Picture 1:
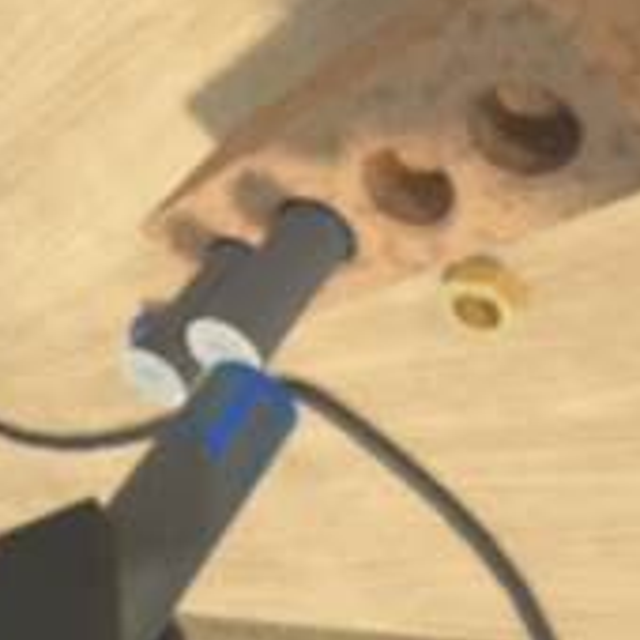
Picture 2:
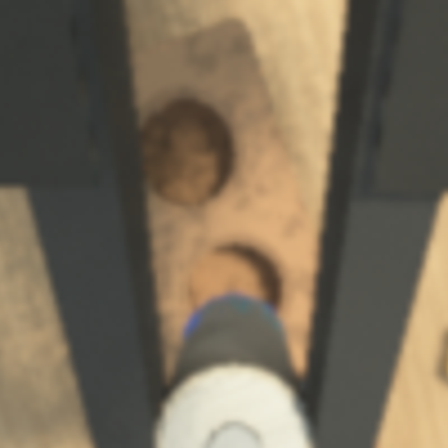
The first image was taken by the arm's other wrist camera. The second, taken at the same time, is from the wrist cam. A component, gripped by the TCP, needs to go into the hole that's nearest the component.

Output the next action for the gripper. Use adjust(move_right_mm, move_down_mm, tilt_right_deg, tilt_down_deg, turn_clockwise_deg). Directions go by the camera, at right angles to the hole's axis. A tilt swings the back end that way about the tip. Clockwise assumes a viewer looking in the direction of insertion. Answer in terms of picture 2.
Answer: adjust(0.2, -0.8, 0, 0, 0)
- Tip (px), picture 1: [253, 395]
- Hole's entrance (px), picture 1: [402, 193]
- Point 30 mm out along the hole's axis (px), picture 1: [326, 301]
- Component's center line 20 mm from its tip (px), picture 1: [178, 500]
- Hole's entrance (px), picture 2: [236, 294]
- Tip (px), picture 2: [234, 350]
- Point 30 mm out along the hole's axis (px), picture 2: [236, 319]
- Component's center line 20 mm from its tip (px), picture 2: [234, 380]
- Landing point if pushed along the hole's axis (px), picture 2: [235, 298]
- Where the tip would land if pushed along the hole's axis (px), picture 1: [398, 192]
